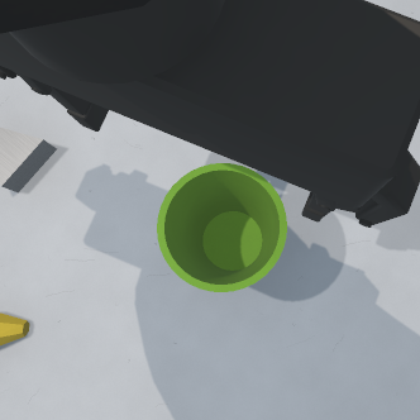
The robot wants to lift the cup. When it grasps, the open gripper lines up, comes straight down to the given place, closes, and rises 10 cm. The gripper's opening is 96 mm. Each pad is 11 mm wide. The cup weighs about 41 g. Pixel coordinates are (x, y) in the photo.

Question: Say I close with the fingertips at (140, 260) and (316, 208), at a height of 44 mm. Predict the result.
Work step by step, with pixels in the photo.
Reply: Way in: clear.
The fingers overlap it by 30 mm from their tips.
Width at the pads: 58 mm
Once gripped, the pads press on it head-on.
Weight: about 41 g
Center of mass: (228, 235), 1 mm horizontally from the middle of where it's gripped
The pads can hold that.
Answer: It's held firmly, and lifts cleanly.
